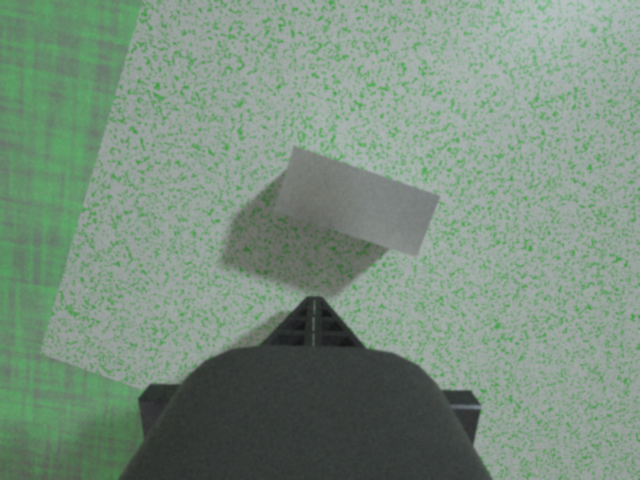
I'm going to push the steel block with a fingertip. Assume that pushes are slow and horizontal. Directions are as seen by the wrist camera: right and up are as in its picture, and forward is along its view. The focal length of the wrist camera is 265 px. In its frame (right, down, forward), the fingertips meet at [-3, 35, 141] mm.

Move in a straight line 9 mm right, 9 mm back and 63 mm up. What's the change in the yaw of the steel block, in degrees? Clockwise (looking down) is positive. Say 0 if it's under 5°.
32
